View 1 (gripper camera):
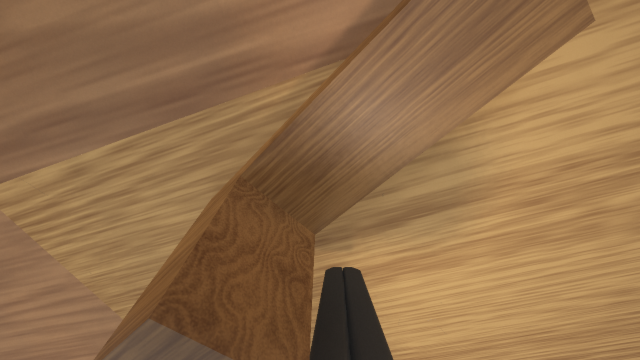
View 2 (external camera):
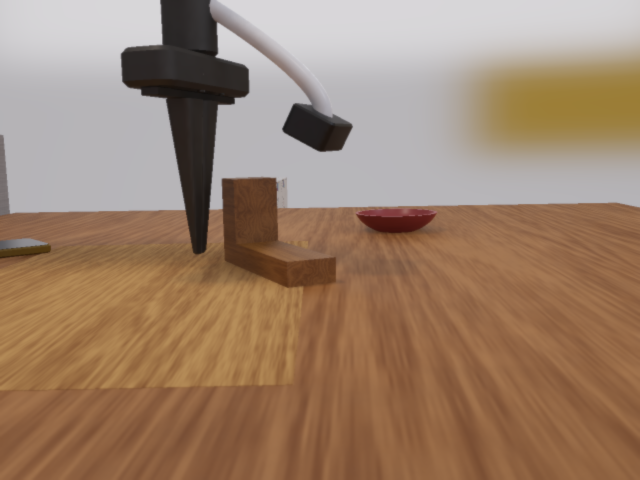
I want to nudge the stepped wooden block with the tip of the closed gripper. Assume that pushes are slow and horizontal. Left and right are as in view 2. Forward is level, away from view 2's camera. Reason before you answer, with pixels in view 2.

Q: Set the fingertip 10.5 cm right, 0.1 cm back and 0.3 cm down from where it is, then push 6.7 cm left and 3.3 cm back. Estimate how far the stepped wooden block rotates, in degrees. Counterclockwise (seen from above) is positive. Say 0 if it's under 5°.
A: Center of mass: (264, 238)
Path: (330, 254) to (242, 262)
Looking along the push, its line passes 2.2 cm left of the center of mass.
Pushing on the left turns it clockwise.
Answer: -43
